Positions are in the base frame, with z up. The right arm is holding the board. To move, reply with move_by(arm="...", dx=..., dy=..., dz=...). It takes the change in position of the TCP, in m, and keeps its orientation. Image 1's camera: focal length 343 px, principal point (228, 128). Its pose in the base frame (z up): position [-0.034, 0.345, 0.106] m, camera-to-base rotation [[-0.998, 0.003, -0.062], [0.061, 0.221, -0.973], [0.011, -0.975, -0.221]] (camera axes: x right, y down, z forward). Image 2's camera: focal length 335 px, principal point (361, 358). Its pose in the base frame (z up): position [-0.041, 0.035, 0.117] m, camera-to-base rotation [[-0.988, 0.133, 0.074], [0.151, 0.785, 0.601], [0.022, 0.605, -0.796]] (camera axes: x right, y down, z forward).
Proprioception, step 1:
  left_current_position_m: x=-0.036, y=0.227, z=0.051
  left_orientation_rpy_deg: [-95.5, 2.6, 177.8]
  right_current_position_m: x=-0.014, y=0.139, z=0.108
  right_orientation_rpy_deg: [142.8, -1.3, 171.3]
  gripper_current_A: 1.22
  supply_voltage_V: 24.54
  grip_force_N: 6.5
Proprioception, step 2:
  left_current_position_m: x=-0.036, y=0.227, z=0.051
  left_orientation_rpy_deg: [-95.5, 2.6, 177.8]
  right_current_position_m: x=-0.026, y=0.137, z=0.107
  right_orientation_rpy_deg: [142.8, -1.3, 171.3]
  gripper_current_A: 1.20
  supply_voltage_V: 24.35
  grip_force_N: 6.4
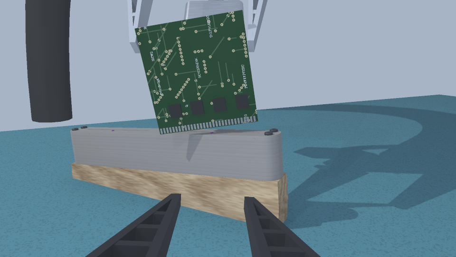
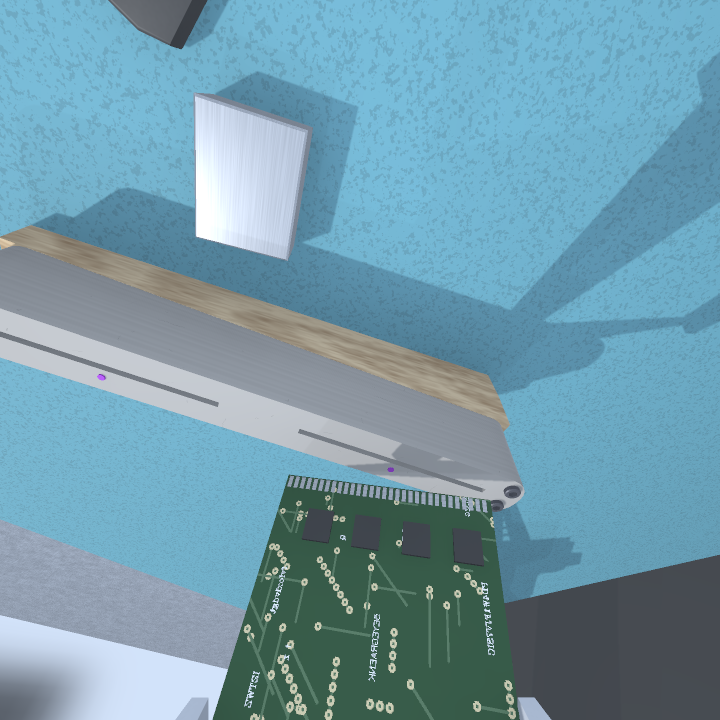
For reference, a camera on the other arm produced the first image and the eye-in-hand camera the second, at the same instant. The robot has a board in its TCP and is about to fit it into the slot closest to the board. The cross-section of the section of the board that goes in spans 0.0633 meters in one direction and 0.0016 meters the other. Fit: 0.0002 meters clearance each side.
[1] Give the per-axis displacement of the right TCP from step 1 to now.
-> x=-0.012, y=-0.002, z=-0.001
